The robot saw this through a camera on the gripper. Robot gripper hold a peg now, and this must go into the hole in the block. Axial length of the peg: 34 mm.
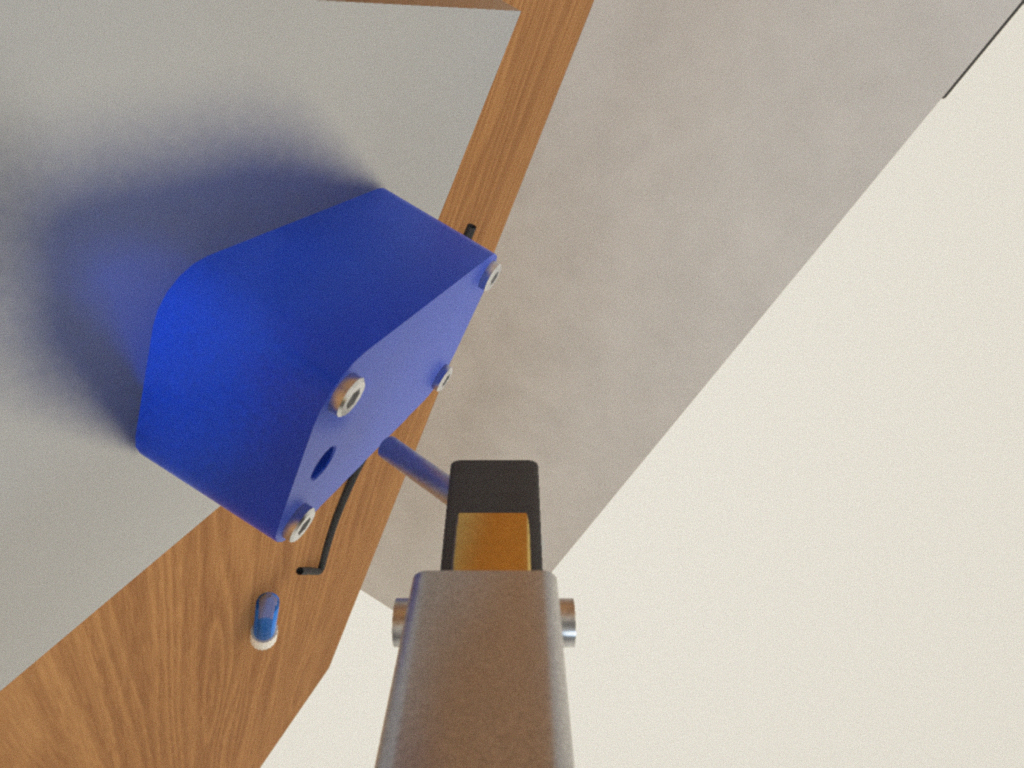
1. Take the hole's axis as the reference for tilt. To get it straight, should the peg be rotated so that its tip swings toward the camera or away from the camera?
Toward the camera
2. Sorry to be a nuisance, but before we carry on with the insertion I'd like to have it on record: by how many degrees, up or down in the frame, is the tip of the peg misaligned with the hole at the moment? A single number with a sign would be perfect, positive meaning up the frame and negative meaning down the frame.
+4°
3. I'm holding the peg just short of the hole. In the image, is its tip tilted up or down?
Up
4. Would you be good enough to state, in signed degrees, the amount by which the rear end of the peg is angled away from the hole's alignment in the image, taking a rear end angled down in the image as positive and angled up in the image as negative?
+4°
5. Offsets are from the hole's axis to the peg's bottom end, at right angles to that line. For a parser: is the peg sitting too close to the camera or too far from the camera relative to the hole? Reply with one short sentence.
It is too far from the camera.
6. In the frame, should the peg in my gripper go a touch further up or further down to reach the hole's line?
down
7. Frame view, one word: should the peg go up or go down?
down
